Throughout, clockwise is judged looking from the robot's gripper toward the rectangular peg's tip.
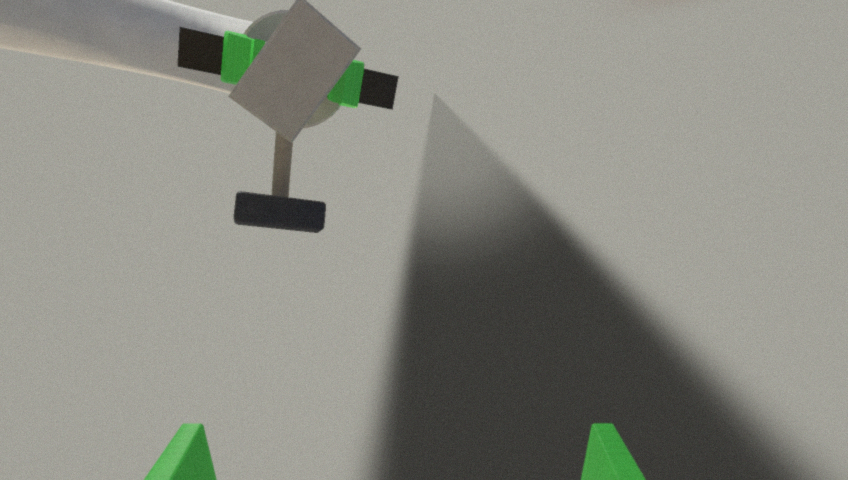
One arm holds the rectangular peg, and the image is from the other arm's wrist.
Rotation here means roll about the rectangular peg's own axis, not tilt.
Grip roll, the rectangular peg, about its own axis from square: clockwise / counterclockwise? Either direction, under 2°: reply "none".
Counterclockwise
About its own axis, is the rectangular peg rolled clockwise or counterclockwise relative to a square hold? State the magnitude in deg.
27.7° counterclockwise
